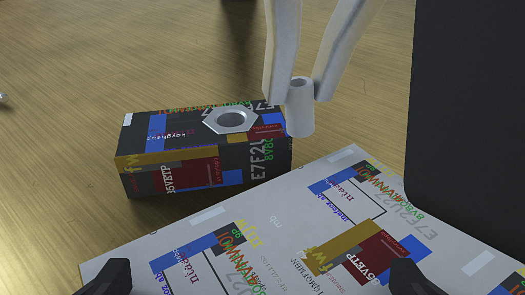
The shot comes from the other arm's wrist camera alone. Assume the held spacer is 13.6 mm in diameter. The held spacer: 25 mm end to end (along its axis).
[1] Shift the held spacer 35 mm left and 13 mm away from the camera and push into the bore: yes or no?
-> No. Swing the held spacer's upper end 5 degrees right, pivoting on its lower end. Then make that move, and slide it straight in.
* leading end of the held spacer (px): (300, 129)
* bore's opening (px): (230, 117)
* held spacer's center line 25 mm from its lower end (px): (297, 82)
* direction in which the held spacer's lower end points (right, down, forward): [0.11, 0.80, 0.60]

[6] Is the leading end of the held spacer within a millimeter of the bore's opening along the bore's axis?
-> yes
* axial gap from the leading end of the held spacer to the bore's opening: 1 mm
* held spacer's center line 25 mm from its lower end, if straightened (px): (303, 82)
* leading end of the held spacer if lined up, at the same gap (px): (230, 116)
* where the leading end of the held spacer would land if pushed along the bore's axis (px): (300, 131)
